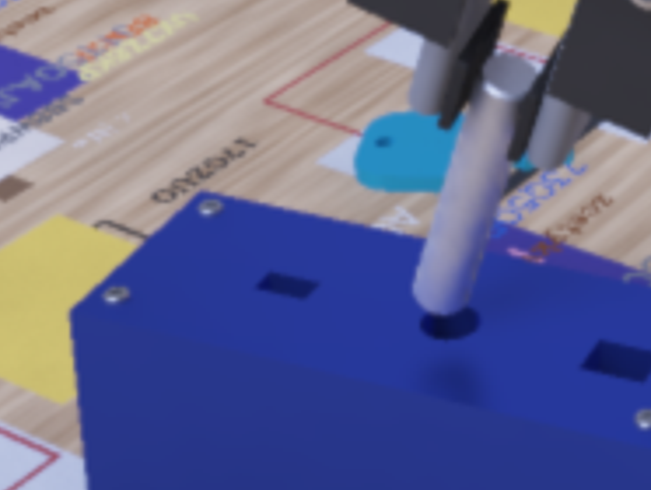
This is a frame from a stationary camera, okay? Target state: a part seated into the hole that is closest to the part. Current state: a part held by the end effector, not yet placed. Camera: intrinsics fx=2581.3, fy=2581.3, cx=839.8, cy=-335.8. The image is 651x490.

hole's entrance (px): (450, 322)
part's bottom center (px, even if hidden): (440, 292)
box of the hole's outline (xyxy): [420, 305, 481, 340]
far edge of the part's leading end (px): (442, 272)
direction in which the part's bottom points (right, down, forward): [-0.28, 0.76, 0.58]
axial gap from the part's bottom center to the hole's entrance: 7.4 mm
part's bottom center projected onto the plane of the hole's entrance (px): (442, 332)
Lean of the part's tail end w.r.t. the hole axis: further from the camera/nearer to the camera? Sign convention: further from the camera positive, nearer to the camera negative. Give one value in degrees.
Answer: -20
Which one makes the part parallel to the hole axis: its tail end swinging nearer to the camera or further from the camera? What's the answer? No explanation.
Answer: further
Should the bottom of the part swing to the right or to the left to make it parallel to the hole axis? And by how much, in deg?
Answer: right, 13°
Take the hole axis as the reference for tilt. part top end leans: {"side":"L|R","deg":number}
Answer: {"side":"R","deg":13}
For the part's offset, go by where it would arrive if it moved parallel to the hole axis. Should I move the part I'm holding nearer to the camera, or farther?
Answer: I should move it farther.
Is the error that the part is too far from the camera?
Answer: No
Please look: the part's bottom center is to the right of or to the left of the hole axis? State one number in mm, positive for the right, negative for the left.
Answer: -1.3
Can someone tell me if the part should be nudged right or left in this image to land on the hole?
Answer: It should be nudged right.
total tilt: 23°
